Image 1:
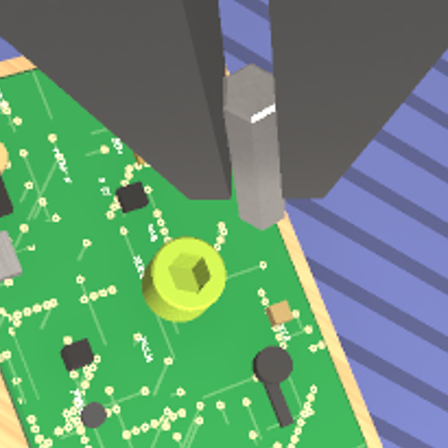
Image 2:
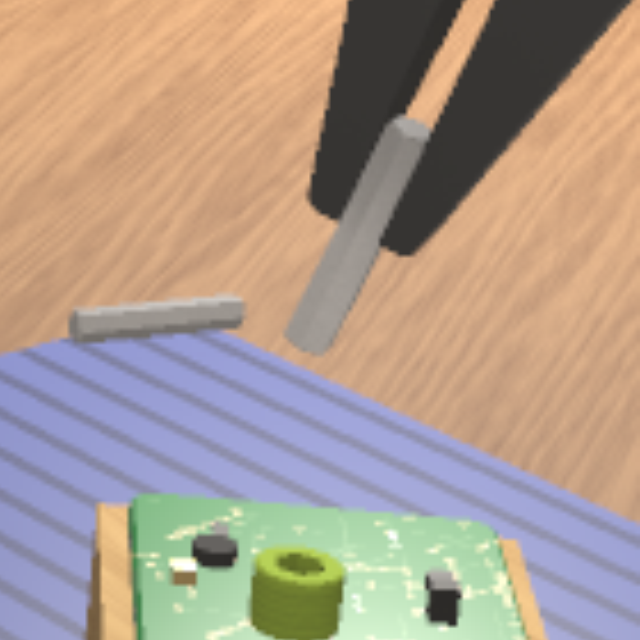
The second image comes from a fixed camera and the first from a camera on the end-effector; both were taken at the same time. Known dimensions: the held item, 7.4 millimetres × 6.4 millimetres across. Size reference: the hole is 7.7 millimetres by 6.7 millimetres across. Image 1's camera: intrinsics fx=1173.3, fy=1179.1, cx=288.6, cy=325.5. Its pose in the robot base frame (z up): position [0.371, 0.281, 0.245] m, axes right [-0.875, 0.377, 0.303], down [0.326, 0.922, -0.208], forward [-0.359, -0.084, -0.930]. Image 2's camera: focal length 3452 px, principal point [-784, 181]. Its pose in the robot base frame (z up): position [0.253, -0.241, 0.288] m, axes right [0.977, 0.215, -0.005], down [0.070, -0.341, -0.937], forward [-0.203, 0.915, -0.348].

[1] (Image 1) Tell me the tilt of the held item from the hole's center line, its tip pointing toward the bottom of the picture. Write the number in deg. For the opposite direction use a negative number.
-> 2

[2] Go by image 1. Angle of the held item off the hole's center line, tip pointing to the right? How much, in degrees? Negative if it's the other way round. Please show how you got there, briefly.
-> Tip at [262, 207]
30 mm back along its center line: [254, 120]
If it were straight, that would be at [332, 132]
The difference has a component of 75.0 px to the left
At about 7.95 px/mm, that's 75.0 / 7.95 = 9.4 mm
Its back end leans asin(9.4 / 30) = 18° that way, so its tip points to the right
=> 18

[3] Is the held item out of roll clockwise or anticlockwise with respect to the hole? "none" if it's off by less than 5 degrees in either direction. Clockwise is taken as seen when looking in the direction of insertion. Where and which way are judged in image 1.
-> clockwise

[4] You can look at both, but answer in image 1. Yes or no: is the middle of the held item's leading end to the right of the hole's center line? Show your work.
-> Tip at [262, 207], hole at [189, 272]
Gap along the axis ≈ 35.7 mm
Pushed straight in, it lands at [204, 269]
Its miss has a component of 14.4 px to the right
Scale that way ≈ 5.67 px/mm
Offset = 14.4 / 5.67 = 2.5 mm
=> yes
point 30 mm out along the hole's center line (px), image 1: [235, 221]
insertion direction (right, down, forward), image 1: [-0.30, 0.21, 0.93]
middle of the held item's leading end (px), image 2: [306, 342]
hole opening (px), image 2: [299, 564]
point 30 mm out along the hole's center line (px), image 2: [321, 380]
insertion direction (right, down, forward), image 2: [0.01, 0.94, 0.35]
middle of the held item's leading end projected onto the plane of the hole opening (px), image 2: [281, 561]

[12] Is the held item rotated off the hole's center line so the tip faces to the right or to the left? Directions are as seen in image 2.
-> left
